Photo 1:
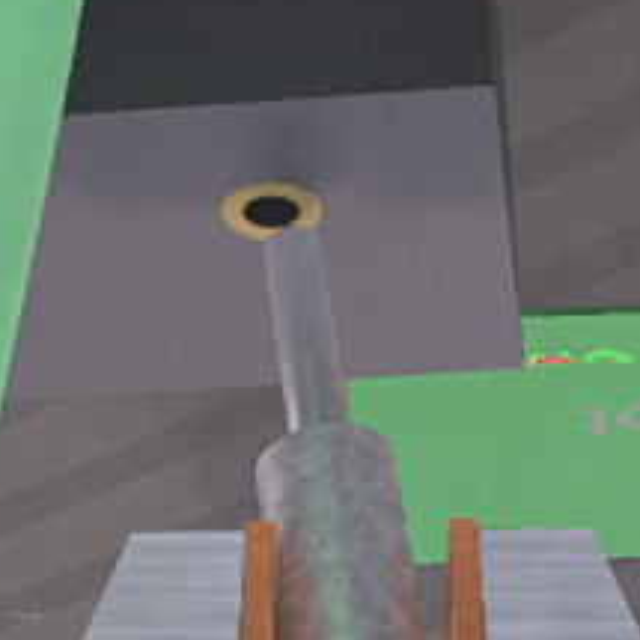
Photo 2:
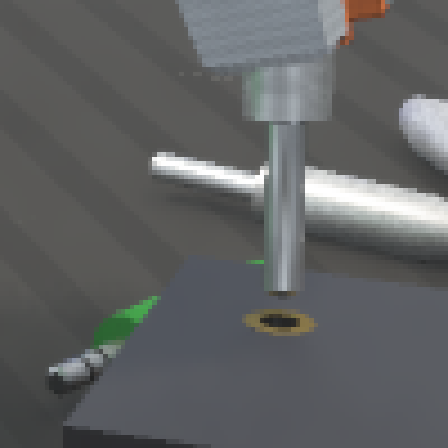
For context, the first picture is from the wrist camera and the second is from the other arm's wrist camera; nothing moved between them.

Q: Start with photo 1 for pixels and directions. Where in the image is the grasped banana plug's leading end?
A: [290, 238]

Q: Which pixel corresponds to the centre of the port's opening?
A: [271, 211]

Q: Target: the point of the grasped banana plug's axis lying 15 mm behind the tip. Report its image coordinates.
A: [318, 423]

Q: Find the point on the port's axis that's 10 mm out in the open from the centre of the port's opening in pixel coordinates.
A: [267, 338]

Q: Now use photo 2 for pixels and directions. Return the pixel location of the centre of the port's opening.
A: [279, 322]

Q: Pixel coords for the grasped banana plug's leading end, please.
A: [282, 294]

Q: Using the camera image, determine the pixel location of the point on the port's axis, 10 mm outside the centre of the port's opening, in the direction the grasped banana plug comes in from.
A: [287, 227]

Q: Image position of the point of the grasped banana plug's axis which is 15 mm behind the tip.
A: [286, 146]

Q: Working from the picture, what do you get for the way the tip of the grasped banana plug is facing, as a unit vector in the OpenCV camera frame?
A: [-0.01, 0.97, 0.24]

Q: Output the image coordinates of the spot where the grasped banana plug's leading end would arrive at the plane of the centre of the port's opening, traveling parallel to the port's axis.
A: [280, 317]

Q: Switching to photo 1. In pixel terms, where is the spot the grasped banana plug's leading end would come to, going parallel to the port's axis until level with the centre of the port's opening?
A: [291, 208]

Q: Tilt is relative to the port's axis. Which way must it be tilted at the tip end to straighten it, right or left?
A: right

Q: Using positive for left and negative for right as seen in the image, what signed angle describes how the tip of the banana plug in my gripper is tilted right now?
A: 8°

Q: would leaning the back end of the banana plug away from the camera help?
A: yes
